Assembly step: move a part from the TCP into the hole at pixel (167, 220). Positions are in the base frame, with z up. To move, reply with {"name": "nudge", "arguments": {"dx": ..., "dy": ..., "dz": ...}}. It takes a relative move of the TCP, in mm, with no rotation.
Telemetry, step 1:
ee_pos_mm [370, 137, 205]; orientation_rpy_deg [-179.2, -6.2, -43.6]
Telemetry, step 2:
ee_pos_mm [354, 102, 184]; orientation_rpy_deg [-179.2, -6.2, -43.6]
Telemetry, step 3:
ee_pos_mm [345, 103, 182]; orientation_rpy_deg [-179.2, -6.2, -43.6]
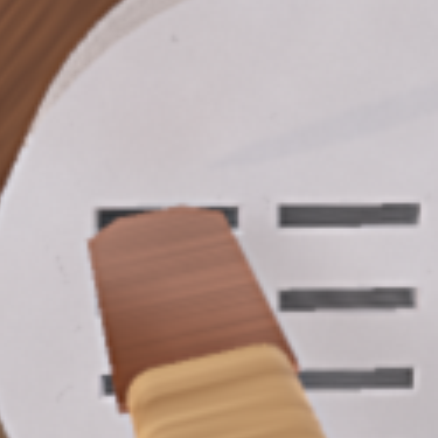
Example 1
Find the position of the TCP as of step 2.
[354, 102, 184]
